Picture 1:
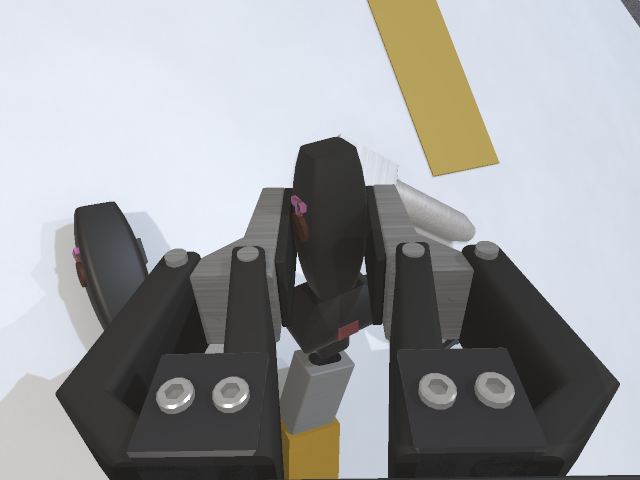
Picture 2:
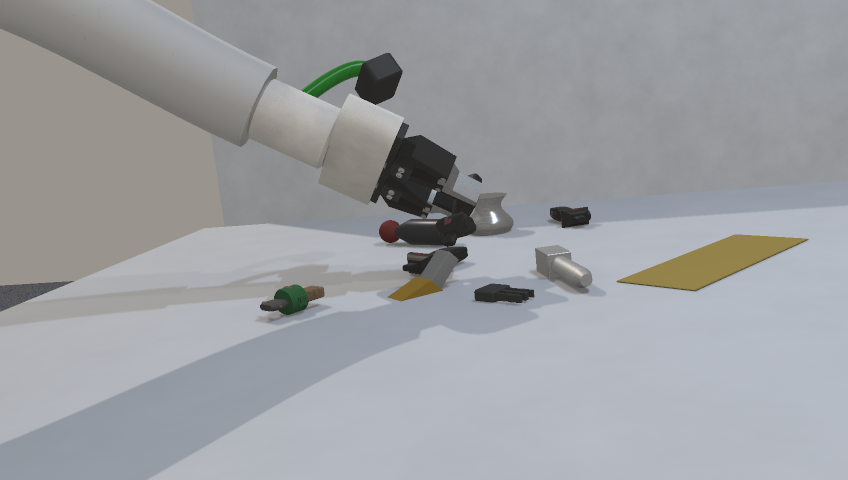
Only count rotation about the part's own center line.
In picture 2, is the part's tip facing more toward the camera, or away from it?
toward
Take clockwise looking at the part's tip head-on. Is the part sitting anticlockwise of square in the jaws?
no
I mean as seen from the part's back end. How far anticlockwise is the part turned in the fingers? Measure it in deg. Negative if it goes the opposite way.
30
